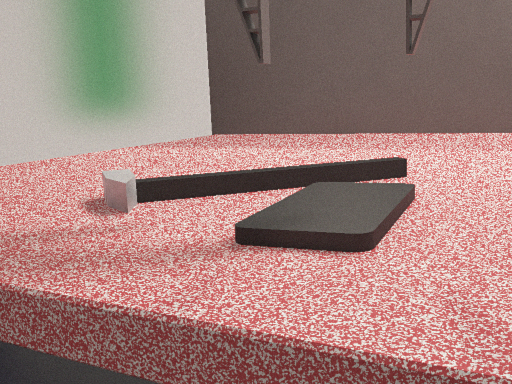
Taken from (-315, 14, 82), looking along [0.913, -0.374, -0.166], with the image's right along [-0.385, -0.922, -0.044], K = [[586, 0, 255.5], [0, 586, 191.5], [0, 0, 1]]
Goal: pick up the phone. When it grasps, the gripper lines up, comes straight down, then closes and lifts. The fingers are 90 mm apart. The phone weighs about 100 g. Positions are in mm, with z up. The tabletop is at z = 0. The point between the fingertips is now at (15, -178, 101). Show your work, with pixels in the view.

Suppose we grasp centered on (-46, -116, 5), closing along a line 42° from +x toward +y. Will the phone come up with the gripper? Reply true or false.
Open fingertips: (218, 235) and (378, 246)
Their height above the table: 5 mm
Way in: clear.
The fingers overlap it by 5 mm from their tips.
They meet a corner or a slope.
That's too steep for friction to hold.
Answer: false
